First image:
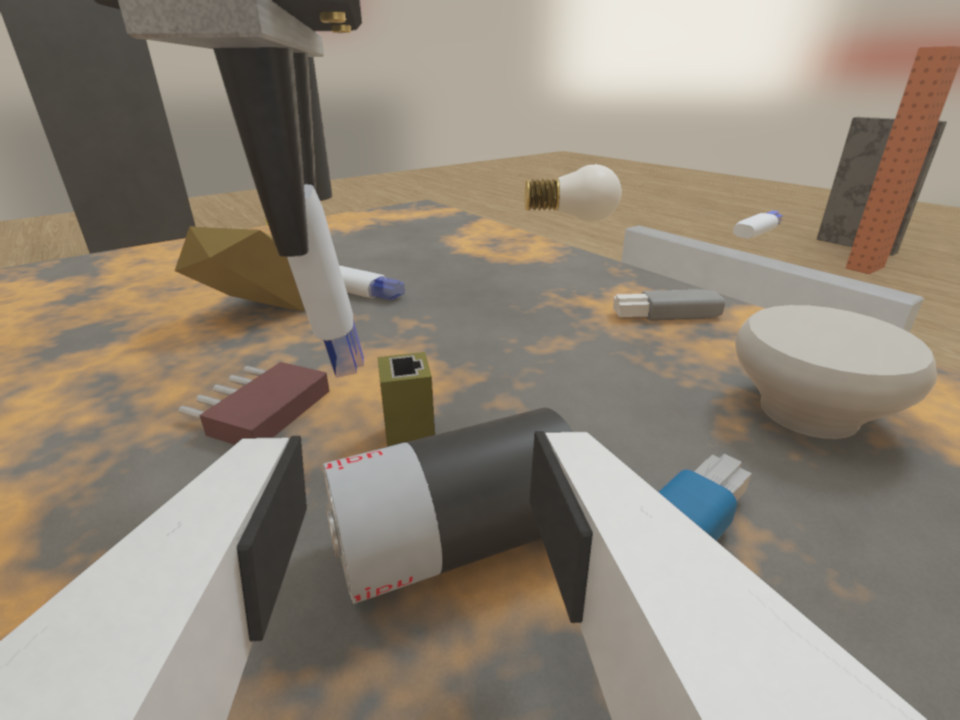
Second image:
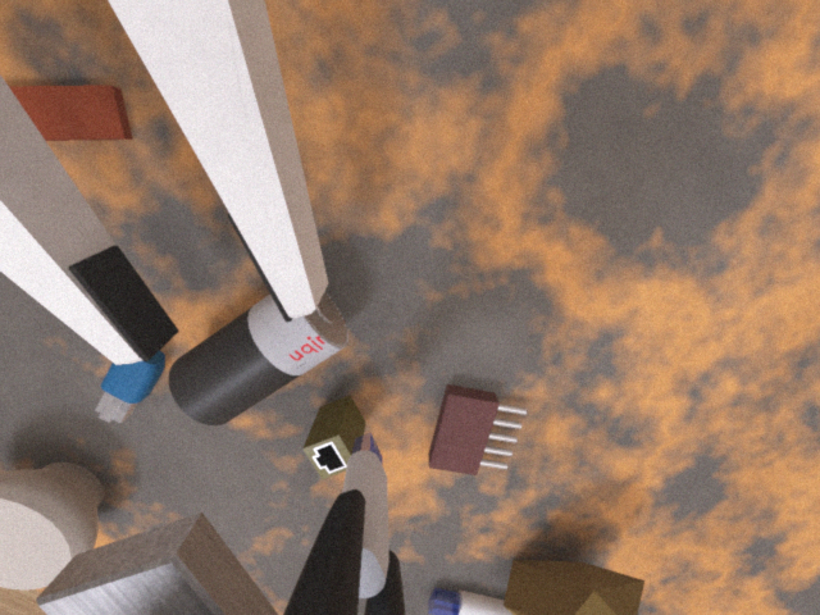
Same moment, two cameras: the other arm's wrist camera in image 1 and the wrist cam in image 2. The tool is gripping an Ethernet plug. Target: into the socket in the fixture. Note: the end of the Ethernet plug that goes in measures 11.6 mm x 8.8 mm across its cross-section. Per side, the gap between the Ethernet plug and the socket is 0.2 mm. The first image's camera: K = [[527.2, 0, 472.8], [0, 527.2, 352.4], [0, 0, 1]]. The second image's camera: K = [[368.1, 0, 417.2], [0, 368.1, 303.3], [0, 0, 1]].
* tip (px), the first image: (346, 365)
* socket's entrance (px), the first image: (403, 366)
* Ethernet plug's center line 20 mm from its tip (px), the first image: (329, 310)
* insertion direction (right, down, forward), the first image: [0.01, 0.88, 0.47]
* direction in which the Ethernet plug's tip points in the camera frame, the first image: [0.12, 0.82, 0.57]
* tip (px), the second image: (368, 447)
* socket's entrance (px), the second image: (330, 457)
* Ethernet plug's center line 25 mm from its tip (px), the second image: (366, 490)
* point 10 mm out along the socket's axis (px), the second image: (324, 476)
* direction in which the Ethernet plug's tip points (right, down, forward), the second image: [-0.09, -0.18, 0.98]
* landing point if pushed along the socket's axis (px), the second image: (369, 442)
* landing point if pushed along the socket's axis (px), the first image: (348, 373)

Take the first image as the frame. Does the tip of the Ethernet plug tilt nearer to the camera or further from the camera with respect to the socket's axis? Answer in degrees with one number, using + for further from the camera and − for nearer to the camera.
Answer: 5.1

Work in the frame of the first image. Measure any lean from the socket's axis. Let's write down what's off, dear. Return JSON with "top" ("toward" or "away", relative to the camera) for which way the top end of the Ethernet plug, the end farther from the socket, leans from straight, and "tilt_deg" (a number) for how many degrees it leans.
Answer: {"top": "toward", "tilt_deg": 5.1}

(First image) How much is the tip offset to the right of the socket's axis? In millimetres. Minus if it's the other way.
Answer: -17.7

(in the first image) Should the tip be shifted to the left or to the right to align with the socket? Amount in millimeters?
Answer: 17.7 mm right

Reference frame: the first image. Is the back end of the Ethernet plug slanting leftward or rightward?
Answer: It slants leftward.

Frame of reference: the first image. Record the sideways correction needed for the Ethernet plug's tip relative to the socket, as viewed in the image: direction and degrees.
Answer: Left, 7.1°

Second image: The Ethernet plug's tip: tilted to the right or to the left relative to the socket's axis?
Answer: left
